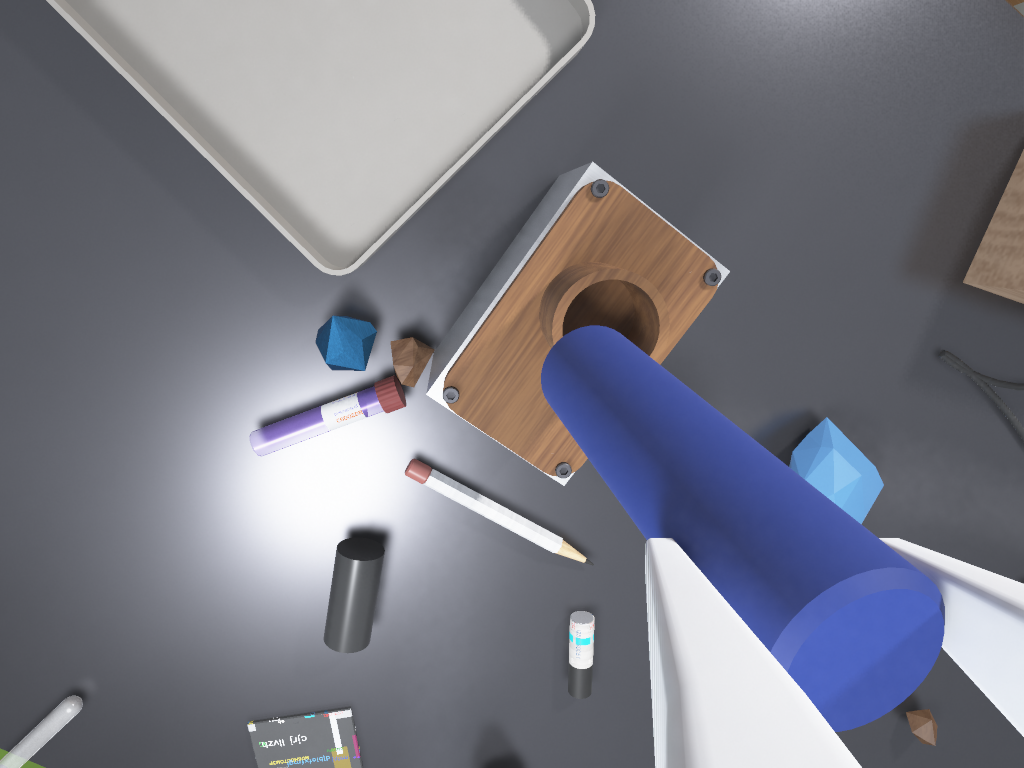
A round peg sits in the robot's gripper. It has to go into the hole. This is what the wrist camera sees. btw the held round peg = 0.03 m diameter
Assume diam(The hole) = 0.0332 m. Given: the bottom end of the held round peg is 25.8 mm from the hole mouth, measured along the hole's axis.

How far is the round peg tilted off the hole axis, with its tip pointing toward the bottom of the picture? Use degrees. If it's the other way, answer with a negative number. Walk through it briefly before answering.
Tip at [587, 371]
50 mm back along its center line: [659, 447]
If it were straight, that would be at [627, 420]
The difference has a component of 29.6 px toward the bottom of the picture
At about 4.14 px/mm, that's 29.6 / 4.14 = 7.1 mm
Its rear end leans asin(7.1 / 50) = 8° that way, so its tip points toward the top of the picture
=> -8
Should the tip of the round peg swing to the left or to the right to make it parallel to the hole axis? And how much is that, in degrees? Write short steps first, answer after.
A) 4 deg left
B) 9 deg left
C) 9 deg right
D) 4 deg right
Tip at [587, 371]
50 mm back along its center line: [659, 447]
If it were straight, that would be at [627, 420]
The difference has a component of 34.3 px to the right
At about 4.27 px/mm, that's 34.3 / 4.27 = 8.0 mm
Its rear end leans asin(8.0 / 50) = 9° that way, so its tip points to the left
=> C
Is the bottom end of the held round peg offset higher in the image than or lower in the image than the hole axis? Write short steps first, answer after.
Tip at [587, 371], hole at [611, 329]
Gap along the axis ≈ 25.8 mm
Pushed straight in, it lands at [572, 354]
Its miss has a component of 24.6 px toward the bottom of the picture
Scale that way ≈ 2.93 px/mm
Offset = 24.6 / 2.93 = 8.4 mm
=> Lower
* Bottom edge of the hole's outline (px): [609, 377]
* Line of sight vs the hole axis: 16 deg
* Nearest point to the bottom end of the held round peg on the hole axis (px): [630, 343]
